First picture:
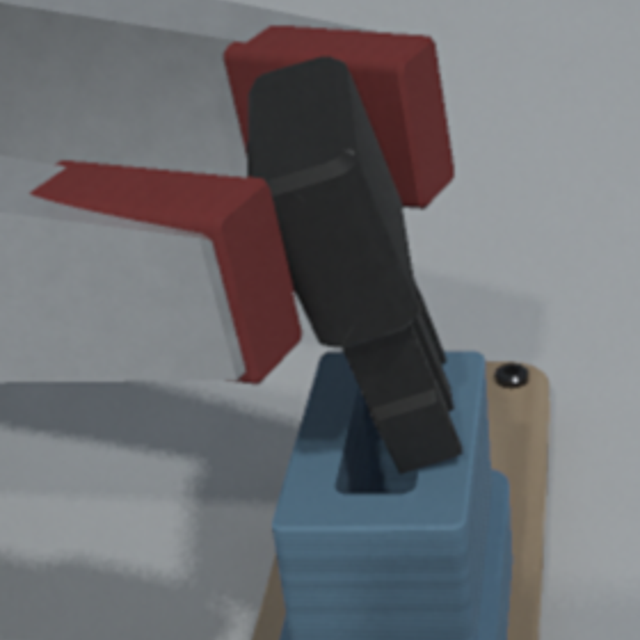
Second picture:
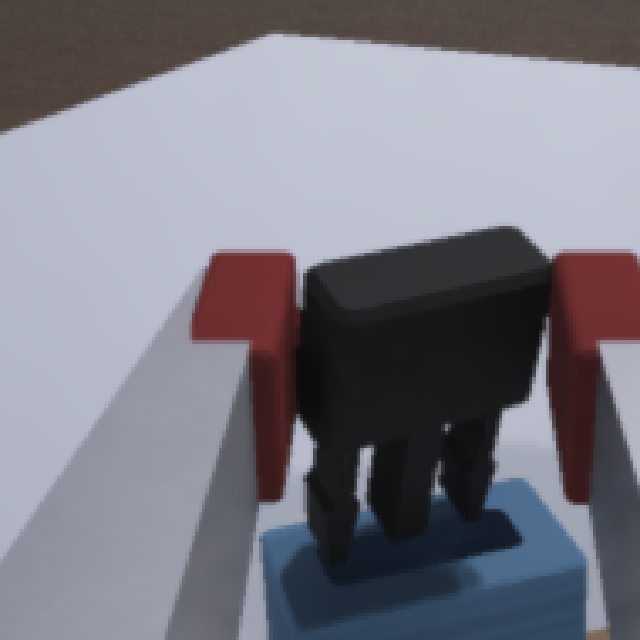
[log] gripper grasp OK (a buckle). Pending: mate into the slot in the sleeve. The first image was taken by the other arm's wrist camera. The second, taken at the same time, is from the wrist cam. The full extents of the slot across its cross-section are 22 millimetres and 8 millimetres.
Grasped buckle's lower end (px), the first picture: (423, 411)
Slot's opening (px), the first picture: (386, 430)
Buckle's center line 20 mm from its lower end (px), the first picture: (355, 253)
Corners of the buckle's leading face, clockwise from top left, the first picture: (386, 371), (445, 353), (463, 454), (398, 475)
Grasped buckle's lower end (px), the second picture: (394, 520)
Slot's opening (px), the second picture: (420, 545)
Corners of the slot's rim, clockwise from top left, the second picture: (313, 546), (500, 505), (528, 544), (332, 588)
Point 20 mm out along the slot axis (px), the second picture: (415, 382)
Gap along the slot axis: 1.3 mm
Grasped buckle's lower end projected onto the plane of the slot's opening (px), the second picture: (394, 530)
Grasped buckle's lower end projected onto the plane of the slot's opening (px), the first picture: (424, 421)
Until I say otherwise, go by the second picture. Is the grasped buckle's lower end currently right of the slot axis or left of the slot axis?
Left
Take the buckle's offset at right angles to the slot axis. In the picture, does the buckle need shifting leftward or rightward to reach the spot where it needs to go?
It needs shifting rightward.
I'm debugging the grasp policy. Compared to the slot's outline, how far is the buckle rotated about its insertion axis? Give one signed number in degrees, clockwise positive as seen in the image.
-10°
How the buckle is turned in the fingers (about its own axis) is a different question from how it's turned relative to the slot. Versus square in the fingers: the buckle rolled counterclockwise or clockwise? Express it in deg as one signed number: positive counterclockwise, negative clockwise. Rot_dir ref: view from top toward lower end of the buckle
+28
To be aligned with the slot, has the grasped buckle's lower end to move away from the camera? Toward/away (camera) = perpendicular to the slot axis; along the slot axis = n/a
No
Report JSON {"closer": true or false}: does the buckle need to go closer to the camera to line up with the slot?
{"closer": true}
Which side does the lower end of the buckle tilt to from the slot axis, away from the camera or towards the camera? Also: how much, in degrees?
13° away
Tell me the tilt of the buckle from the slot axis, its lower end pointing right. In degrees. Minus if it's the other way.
-8
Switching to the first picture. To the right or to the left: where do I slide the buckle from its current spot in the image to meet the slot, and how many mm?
To the left, 3.9 mm
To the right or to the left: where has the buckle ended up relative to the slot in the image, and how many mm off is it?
To the right, 3.9 mm
